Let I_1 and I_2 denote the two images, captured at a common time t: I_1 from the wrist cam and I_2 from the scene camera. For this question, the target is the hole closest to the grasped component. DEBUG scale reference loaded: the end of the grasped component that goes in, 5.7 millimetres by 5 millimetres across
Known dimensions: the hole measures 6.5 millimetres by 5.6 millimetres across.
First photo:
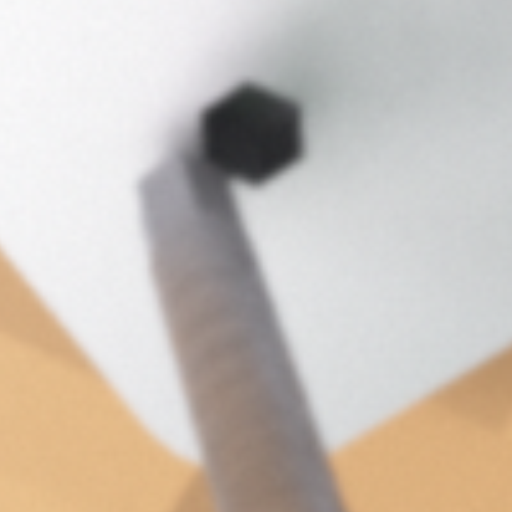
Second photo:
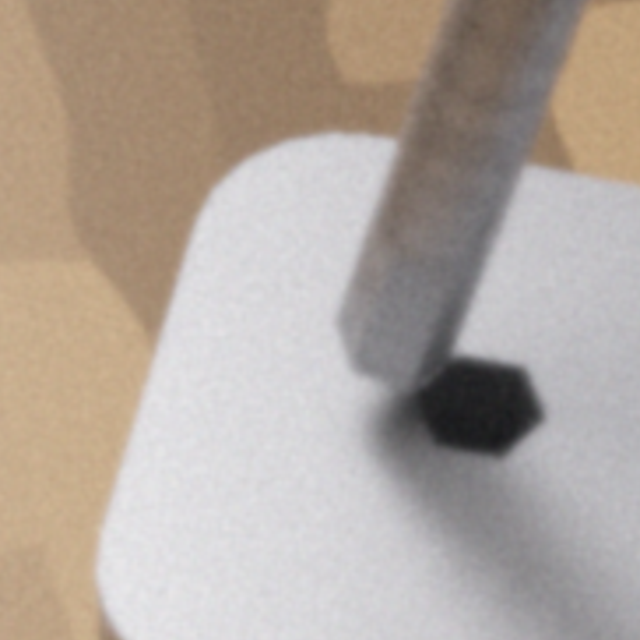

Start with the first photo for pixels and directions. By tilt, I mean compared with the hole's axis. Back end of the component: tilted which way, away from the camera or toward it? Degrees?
Toward the camera, 6°
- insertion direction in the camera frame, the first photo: [0.00, -0.61, 0.79]
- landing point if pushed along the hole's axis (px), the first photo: (184, 174)
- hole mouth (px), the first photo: (252, 135)
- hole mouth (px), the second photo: (480, 405)
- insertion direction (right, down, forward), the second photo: [0.00, 0.54, 0.84]
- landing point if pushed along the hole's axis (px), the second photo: (388, 384)
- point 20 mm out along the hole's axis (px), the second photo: (503, 130)
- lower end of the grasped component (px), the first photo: (182, 198)
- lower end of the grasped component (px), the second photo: (390, 345)
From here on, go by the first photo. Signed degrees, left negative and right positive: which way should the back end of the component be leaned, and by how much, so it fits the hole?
-8°
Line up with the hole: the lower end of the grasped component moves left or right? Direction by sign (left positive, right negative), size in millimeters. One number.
-3.6
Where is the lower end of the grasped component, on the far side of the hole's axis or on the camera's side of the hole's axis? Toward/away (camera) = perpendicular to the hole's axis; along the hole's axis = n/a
far side
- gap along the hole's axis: 3.0 mm
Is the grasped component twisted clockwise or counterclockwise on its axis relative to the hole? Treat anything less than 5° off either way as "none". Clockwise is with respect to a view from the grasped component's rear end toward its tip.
none
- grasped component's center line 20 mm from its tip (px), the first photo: (225, 336)
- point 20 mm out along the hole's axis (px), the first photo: (243, 304)
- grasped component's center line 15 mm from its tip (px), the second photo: (461, 153)
